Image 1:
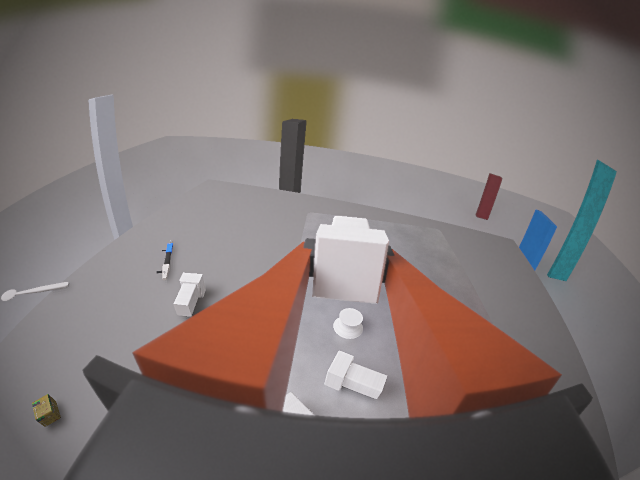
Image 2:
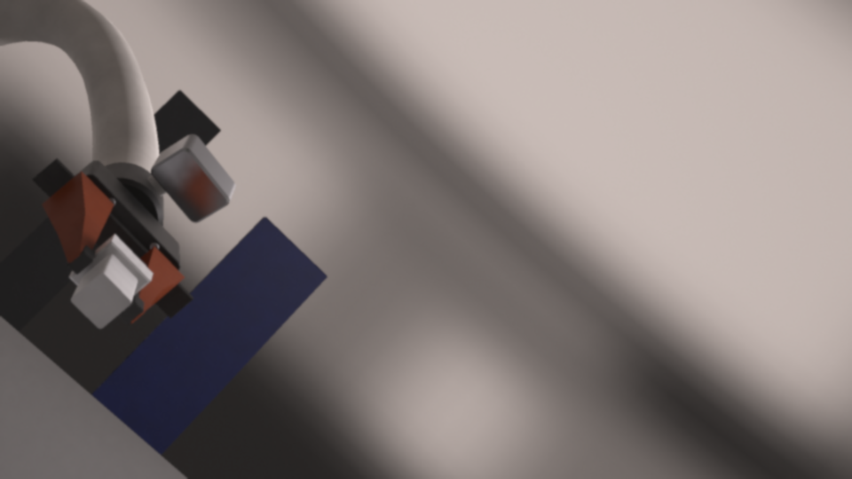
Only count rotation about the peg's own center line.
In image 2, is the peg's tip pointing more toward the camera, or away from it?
Toward
